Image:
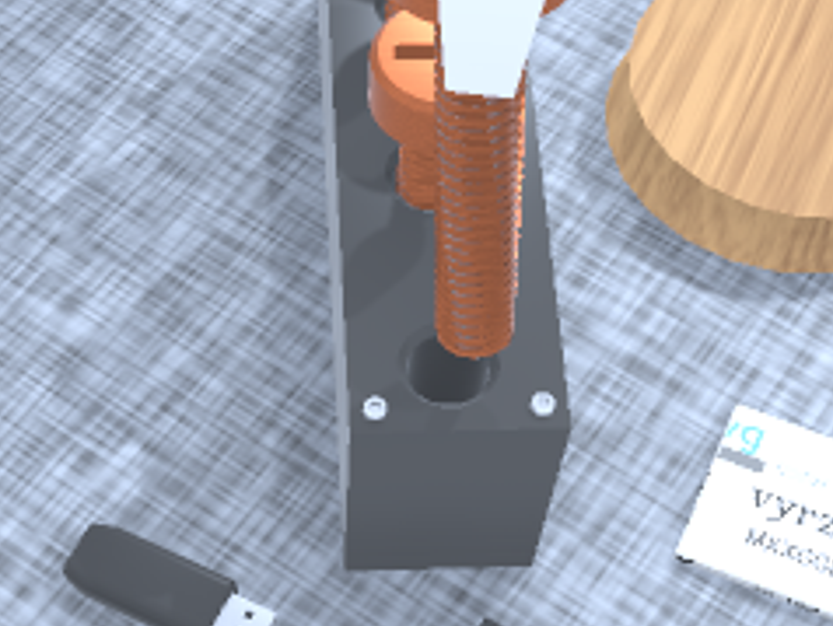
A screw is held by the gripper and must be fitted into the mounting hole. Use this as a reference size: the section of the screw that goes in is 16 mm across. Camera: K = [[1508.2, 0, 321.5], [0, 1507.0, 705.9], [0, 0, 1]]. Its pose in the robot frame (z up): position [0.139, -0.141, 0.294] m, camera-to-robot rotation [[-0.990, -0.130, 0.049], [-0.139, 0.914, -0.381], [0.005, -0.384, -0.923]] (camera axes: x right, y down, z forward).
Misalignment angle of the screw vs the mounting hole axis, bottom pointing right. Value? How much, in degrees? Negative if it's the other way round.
6
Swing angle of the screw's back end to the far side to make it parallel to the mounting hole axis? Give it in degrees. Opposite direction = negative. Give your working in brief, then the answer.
If it were straight, the screw would be seen about 37° from end-on
It's seen about 48° from end-on
Its back end leans 48 - 37 = 11° to the far side, so its bottom points to the near side
Answer: -11
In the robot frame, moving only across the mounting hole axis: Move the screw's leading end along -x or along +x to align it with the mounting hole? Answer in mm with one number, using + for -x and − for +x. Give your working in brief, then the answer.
Move right ≈ -4.4 mm, along [-1.00, 0.02, 0.00]
Move to the far side ≈ 0.0 mm, along [-0.02, -1.00, 0.00]
x: -4.4 × -1.0 + 0.0 × -0.02 = 4.4 mm
Answer: -4.4
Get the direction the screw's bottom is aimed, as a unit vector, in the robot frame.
[-0.10, 0.19, -0.98]
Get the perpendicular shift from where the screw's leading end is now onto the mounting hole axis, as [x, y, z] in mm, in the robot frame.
[4.4, -0.1, 0.0]
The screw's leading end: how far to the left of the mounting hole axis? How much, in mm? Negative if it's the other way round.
-4.4
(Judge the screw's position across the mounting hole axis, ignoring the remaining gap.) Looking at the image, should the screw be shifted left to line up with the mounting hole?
Yes
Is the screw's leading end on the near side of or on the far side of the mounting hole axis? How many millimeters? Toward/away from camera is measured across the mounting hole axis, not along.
0.0 mm
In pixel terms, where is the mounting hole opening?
(448,364)
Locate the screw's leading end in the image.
(474,332)
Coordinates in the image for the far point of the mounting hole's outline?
(453,329)
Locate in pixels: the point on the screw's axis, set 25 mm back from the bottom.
(476,230)
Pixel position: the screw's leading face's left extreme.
(439,330)
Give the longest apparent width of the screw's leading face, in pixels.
72 px
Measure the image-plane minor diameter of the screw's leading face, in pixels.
49 px
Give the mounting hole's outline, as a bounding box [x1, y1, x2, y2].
[406, 329, 490, 399]
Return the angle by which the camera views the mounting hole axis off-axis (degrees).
36°
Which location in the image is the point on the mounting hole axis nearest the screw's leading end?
(453,329)
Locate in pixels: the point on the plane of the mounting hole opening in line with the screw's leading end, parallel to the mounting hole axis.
(469,366)
